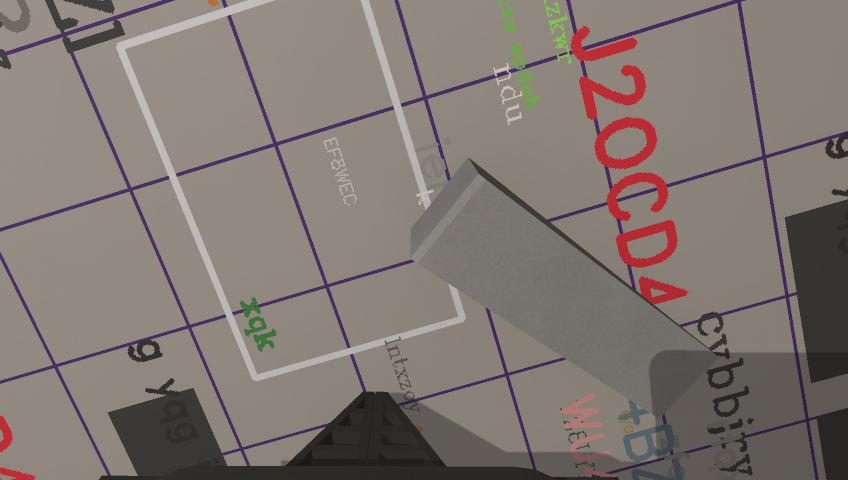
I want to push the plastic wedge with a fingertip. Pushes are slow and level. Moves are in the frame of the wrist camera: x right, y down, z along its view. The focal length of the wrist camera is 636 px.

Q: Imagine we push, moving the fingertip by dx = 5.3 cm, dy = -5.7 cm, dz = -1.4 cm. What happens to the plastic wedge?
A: It slides, and turns clockwise by about 45° (seen from above).
